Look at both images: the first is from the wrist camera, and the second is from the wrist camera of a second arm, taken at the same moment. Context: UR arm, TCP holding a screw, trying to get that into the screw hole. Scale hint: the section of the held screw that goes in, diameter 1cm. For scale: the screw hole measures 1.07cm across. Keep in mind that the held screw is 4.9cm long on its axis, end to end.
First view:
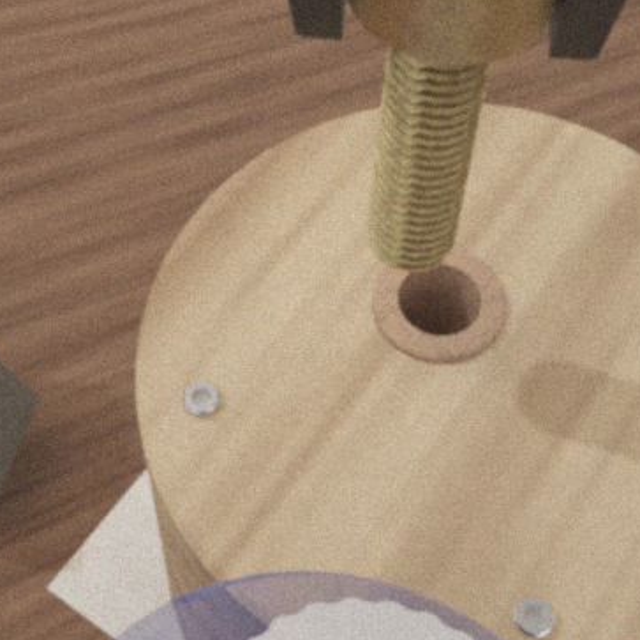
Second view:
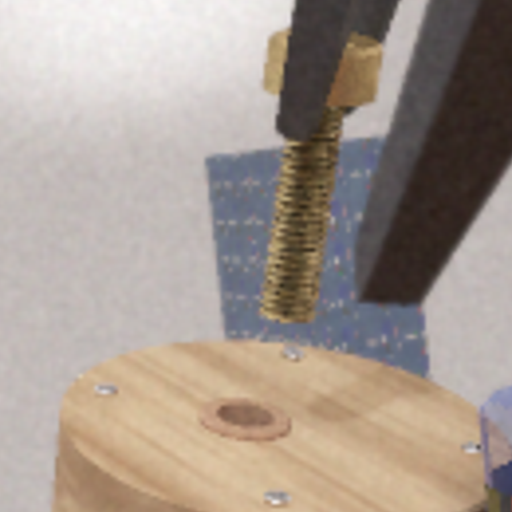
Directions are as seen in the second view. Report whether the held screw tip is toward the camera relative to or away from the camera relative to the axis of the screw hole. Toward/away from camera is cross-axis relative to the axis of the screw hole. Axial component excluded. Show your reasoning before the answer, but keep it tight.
The second view: tip at [287, 314], screw hole at [245, 415]
The first view: tip at [410, 237], screw hole at [439, 299]
Let g be the gap along the axis, d the offset away from the second view's camera, and s the offset to the right in the second view
s ≈ 5.0 mm
In the second view it looks 18.3 mm out along the axis: 0.92 g + 0.39 d = 18.3
In the first view it looks -4.2 mm across the axis (right is positive): 0.93 d + 0.38 s = -4.2
Solving: g = 22.7 mm, d = -6.6 mm
=> toward
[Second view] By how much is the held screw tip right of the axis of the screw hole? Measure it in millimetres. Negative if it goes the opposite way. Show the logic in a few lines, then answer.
Tip at [287, 314], screw hole at [245, 415]
Gap along the axis ≈ 22.8 mm
Pushed straight in, it lands at [271, 433]
Its miss has a component of 28.1 px right
Scale that way ≈ 5.6 px/mm
Offset = 28.1 / 5.6 = 5.0 mm
=> 5.0
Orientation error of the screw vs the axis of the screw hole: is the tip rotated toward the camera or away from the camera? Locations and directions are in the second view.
toward
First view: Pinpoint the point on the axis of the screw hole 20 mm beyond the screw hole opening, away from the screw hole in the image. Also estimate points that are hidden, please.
[453, 205]
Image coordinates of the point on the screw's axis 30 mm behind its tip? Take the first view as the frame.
[438, 56]
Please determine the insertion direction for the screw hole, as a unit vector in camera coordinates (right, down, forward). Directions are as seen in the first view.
[-0.03, 0.64, 0.76]
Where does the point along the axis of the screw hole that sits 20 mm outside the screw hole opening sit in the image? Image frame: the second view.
[258, 313]
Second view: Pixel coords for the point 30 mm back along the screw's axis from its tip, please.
[311, 147]
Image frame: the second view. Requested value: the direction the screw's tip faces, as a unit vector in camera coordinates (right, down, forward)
[-0.07, 0.93, 0.36]
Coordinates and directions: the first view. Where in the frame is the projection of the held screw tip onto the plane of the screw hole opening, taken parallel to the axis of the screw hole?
[399, 342]
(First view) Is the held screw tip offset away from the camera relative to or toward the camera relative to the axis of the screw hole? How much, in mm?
toward, 7.0 mm
